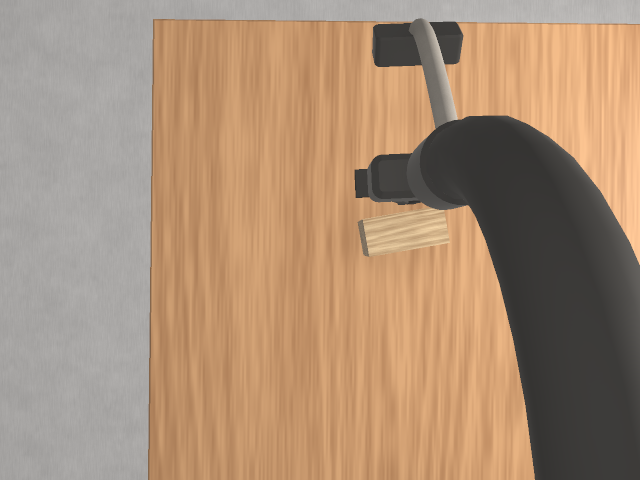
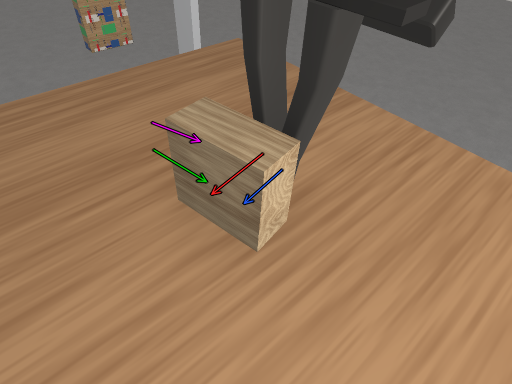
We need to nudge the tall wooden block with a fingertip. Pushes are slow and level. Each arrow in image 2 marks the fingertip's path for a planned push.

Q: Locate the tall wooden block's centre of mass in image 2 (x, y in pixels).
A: (231, 174)
